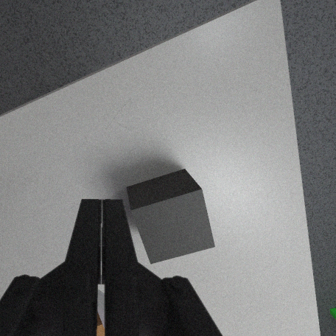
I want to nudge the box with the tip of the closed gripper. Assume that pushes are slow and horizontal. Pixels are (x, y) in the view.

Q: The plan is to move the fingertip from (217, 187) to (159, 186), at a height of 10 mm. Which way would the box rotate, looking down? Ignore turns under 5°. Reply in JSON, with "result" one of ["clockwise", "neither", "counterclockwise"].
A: {"result": "counterclockwise"}

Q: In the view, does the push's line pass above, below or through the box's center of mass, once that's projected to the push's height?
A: Above it

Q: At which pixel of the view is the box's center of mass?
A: (168, 215)
